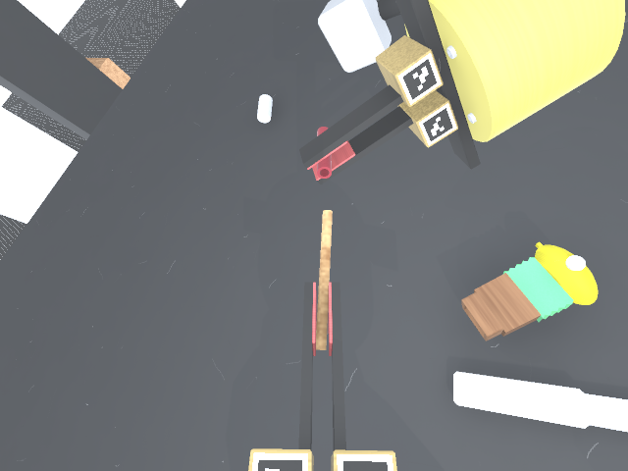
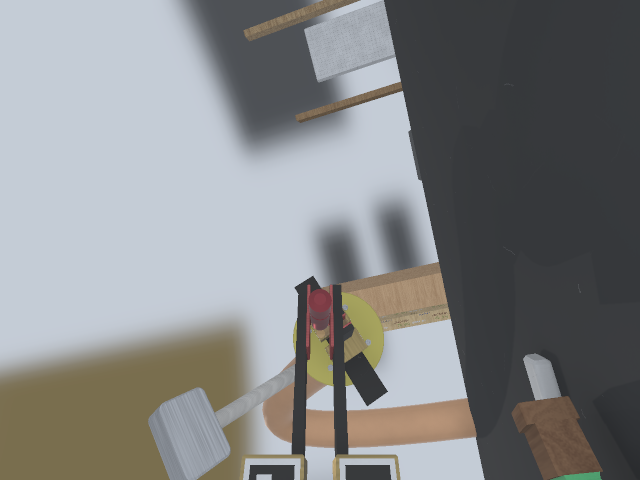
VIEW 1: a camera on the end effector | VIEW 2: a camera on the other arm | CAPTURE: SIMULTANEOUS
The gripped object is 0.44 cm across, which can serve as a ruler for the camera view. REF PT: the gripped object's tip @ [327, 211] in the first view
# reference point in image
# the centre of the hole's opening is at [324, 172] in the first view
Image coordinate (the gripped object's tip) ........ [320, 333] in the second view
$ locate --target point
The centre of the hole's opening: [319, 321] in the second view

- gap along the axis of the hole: 28 mm
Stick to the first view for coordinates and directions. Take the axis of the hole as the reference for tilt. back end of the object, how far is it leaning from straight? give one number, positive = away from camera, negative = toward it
+22.2°
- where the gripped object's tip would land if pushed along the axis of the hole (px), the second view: [320, 323]
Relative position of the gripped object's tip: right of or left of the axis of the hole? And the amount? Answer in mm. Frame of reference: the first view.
1 mm right
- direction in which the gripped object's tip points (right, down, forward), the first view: [0.06, -0.95, 0.32]
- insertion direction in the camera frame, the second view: [0.00, -0.41, -0.91]
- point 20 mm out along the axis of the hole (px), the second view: [319, 328]
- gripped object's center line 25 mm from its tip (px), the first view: [324, 265]
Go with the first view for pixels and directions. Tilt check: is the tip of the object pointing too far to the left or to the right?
right
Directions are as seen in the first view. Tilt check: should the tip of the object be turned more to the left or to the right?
left
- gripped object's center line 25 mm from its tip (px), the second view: [333, 328]
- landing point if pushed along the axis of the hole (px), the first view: [326, 172]
